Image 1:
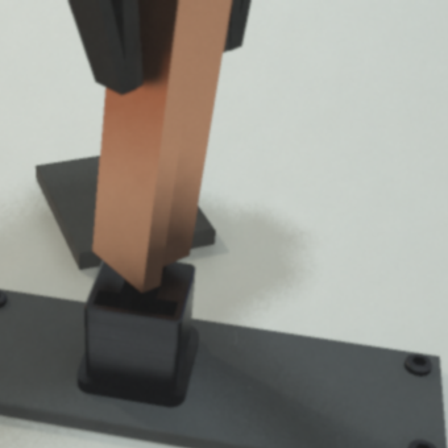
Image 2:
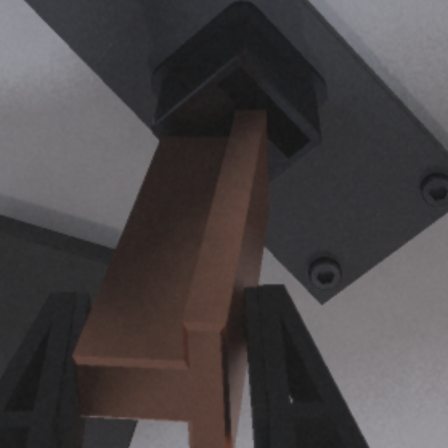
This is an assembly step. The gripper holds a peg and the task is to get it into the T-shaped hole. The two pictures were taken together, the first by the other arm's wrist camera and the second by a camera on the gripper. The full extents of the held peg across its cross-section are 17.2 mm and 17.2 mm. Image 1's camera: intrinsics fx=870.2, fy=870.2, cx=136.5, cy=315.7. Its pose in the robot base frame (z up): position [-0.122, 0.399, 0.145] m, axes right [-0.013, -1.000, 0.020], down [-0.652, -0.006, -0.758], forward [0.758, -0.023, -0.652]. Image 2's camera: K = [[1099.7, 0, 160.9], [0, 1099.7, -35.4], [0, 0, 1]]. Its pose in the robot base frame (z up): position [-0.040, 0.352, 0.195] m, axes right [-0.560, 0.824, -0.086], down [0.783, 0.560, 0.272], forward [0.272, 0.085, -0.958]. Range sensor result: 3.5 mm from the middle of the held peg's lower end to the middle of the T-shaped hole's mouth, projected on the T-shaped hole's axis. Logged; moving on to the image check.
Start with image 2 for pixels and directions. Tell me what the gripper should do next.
Tilt the peg's tail end 4.4 degrees right, pivoting on its tip. Roll it 39.7 degrees counterclockwise, as seen from its tail end. Shift the peg 3.2 mm right and 2.6 mm to the near side. Then guide it straight in.
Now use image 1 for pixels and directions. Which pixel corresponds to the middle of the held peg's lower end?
x=148, y=261
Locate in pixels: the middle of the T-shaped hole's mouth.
x=141, y=285
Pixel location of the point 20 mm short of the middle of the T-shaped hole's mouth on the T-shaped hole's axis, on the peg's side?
x=143, y=207
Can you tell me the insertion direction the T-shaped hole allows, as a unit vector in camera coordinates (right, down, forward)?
[-0.02, 0.76, 0.65]
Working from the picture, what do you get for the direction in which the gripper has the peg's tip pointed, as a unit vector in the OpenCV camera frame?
[-0.09, 0.77, 0.63]
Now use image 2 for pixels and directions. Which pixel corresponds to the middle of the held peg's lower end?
x=215, y=157
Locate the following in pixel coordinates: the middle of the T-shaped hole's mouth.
x=236, y=135
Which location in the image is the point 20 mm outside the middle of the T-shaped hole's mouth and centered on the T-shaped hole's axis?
x=233, y=192
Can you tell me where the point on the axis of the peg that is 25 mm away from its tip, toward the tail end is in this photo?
x=194, y=231
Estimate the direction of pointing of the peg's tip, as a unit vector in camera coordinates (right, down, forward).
[0.16, -0.25, 0.96]
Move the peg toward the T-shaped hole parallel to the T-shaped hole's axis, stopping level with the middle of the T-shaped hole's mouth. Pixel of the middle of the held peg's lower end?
x=215, y=148
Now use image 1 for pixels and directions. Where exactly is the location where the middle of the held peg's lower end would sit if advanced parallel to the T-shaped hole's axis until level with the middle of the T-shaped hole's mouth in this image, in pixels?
x=147, y=274
